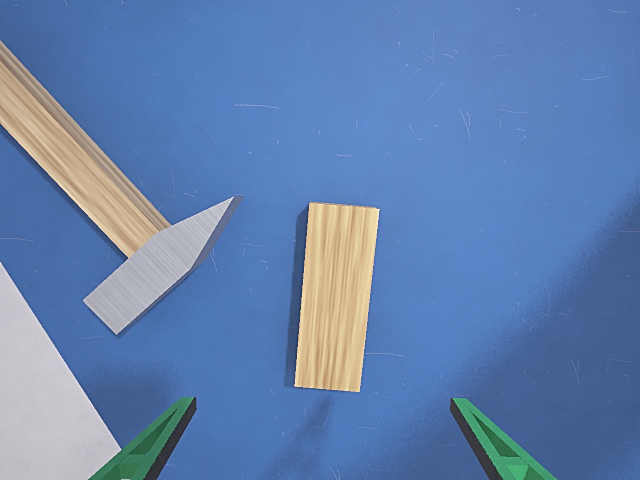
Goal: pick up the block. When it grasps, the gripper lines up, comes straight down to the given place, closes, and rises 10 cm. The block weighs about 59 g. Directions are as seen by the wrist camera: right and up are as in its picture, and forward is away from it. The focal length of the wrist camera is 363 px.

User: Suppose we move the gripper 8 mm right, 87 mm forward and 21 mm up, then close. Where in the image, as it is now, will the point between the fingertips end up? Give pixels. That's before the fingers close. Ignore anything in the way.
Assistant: [335, 301]

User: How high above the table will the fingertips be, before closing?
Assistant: 24 mm

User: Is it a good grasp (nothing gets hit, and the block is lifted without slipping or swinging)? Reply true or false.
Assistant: false

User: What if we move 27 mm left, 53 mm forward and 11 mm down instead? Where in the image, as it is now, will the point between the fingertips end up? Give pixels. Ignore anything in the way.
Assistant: [267, 377]

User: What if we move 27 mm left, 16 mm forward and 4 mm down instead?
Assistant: [254, 394]

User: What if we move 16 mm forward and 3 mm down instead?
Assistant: [322, 394]

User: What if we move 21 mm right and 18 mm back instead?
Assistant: [394, 431]

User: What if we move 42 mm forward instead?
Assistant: [322, 362]

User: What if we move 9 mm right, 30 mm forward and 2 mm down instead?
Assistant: [343, 377]
